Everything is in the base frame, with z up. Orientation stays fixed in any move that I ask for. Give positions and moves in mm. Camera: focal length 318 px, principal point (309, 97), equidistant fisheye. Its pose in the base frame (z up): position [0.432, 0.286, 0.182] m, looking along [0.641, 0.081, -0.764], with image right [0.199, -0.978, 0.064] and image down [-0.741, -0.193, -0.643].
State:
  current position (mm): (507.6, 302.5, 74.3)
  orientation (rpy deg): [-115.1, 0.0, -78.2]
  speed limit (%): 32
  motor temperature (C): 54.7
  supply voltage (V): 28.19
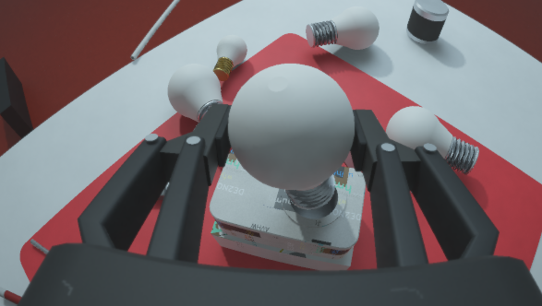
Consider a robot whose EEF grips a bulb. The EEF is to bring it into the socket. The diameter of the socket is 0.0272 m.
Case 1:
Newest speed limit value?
32%
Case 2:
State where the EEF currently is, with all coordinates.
(507.6, 302.5, 74.3)
